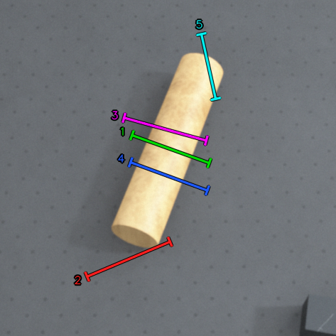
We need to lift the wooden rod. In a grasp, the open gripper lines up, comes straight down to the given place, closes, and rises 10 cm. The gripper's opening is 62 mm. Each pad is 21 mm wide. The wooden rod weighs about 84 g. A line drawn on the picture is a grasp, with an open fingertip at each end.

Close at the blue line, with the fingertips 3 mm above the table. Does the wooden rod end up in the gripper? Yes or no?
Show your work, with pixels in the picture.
Open fingertips: (130, 162) and (207, 190)
Way in: clear.
The fingers overlap it by 32 mm from their tips.
Width at the pads: 35 mm
Once gripped, the pads press on it head-on.
Weight: about 84 g
Center of mass: (170, 147), 16 mm horizontally from the middle of where it's gripped
The pads can hold that.
Answer: Yes
